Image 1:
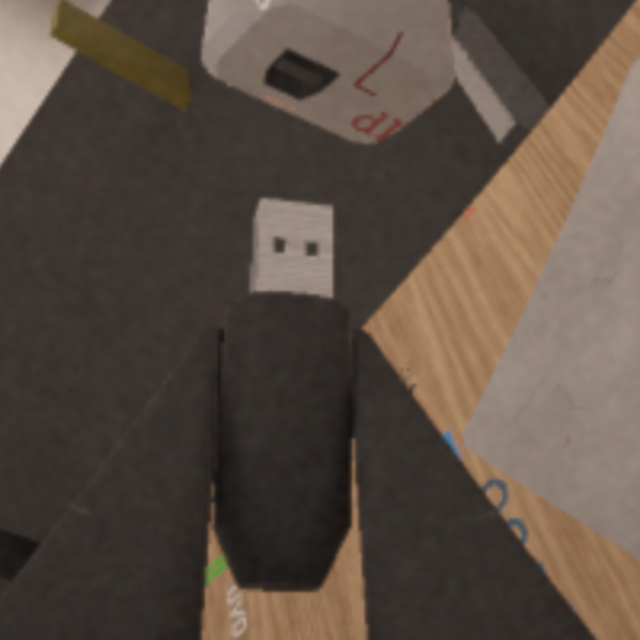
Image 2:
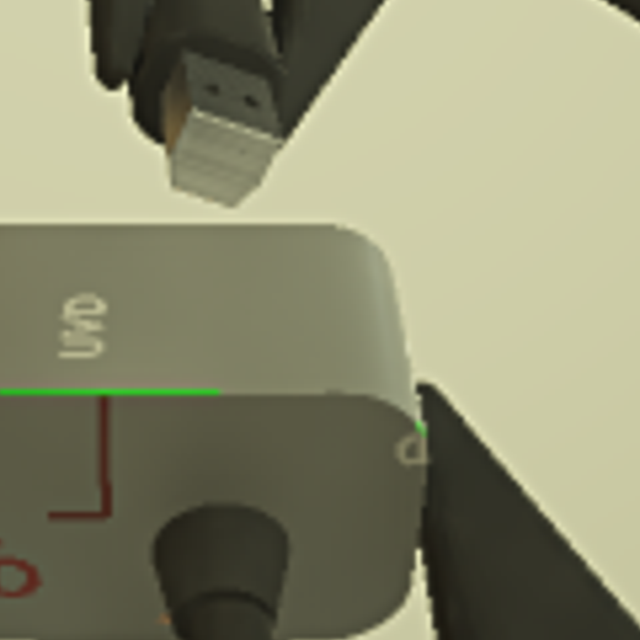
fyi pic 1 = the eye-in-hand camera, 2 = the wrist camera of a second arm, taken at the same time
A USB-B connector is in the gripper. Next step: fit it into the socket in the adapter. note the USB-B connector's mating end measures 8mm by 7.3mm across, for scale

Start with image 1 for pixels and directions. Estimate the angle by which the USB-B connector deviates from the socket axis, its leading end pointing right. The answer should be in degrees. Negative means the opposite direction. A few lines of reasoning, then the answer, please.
Leading end at (290, 216)
30 mm back along its center line: (282, 474)
If it were straight, that would be at (278, 467)
The difference has a component of 4.2 px right
At about 10.31 px/mm, that's 4.2 / 10.31 = 0.4 mm
Its tail end leans asin(0.4 / 30) = 1° that way, so its leading end points left
So: -1
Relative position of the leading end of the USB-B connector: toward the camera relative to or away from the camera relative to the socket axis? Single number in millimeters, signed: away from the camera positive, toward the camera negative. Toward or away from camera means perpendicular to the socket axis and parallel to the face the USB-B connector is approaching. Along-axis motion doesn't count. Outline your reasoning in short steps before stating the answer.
Image 1: leading end at (290, 216), socket at (297, 77)
Image 2: leading end at (220, 163), socket at (213, 357)
Let g be the gap along the axis, d the offset away from image 1's camera, and s the offset to the right in image 1
s ≈ 0.0 mm
In image 1 it looks 15.8 mm out along the axis: 0.75 g + 0.66 d = 15.8
In image 2 it looks 15.7 mm out along the axis: 0.62 g - 0.64 d + 0.45 s = 15.7
Solving: g = 23.0 mm, d = -2.2 mm
So: -2.2
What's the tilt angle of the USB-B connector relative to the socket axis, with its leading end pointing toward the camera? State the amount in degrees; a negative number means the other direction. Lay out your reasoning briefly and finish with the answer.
If it were straight, the USB-B connector would be seen about 57° from end-on
It's seen about 62° from end-on
Its tail end leans 62 - 57 = 5° away from the camera, so its leading end points toward the camera
So: +5
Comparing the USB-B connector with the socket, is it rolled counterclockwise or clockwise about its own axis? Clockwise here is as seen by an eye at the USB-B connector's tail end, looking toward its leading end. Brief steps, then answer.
Across its leading end, its midline runs from (255, 211) to (325, 220)
Matched to the socket, that would run from (260, 205) to (320, 226)
So it's rolled about 23° counterclockwise
So: counterclockwise
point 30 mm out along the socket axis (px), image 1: (287, 280)
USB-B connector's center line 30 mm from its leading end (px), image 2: (193, 17)
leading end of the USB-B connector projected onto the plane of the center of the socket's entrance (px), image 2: (230, 336)
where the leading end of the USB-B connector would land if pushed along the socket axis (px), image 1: (298, 65)
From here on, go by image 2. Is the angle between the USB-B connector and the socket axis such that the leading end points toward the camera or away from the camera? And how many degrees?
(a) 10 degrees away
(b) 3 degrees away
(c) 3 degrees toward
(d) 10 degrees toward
c
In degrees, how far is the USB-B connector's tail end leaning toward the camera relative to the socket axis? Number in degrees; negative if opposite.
-3
